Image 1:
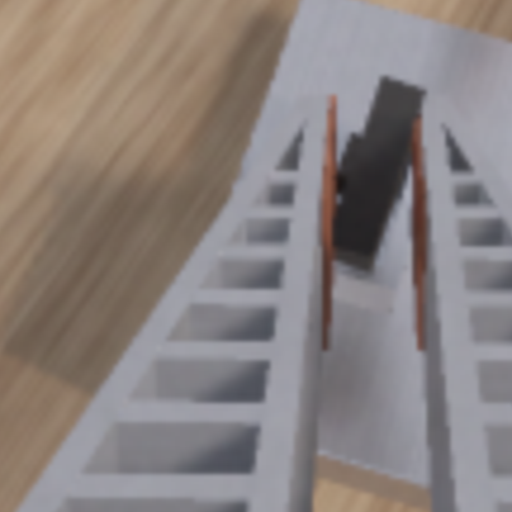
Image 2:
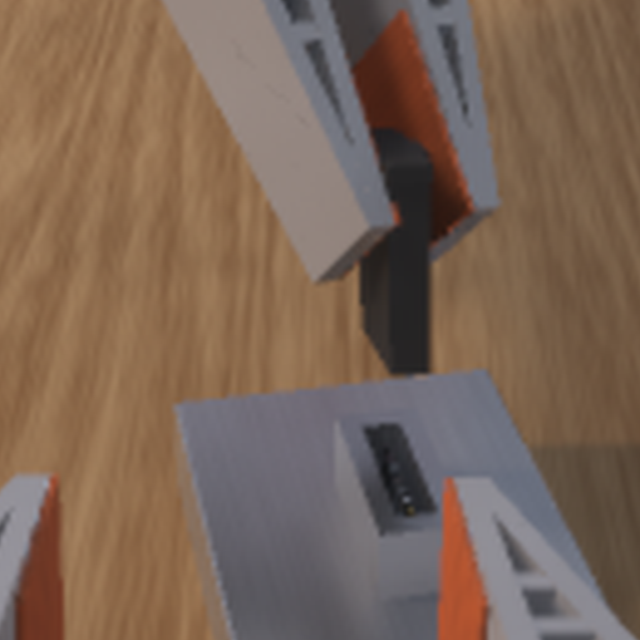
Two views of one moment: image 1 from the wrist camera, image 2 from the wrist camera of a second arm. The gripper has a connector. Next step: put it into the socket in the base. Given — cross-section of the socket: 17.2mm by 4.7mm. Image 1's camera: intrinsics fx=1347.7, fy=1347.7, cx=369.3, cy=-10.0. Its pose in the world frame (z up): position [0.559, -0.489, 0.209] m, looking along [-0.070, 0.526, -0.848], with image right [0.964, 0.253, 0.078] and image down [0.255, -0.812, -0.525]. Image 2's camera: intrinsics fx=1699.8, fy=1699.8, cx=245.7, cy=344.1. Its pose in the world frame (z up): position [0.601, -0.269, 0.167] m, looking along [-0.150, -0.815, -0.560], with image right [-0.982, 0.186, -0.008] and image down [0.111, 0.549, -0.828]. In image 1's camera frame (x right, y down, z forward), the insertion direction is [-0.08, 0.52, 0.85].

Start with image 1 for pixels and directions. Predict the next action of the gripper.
Tilt the connector's rear end 15° farther from the camera, pivoting on its lower end. Roll it 2° counterclockwise, as seen from its rear end. Shift the connector 1 mm right and 6 mm farther from the camera. Then push it straight in.
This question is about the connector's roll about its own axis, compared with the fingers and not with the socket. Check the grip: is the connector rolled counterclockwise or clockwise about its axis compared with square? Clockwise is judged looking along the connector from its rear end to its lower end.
Clockwise
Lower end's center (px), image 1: (375, 200)
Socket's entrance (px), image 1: (382, 200)
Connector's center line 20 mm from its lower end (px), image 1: (376, 171)
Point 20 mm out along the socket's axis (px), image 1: (396, 134)
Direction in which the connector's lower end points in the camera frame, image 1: [0.00, 0.30, 0.95]
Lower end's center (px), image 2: (394, 351)
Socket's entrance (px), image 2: (398, 468)
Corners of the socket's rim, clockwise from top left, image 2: (361, 426), (400, 422), (438, 512), (397, 517)
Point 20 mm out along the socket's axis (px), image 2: (406, 323)
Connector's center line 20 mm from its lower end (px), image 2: (392, 180)
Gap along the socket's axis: 13 mm
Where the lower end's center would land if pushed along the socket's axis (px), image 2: (390, 438)
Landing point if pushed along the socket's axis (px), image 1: (368, 238)
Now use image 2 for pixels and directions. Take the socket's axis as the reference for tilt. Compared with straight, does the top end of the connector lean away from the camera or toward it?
away
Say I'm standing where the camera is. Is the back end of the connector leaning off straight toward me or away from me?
Away
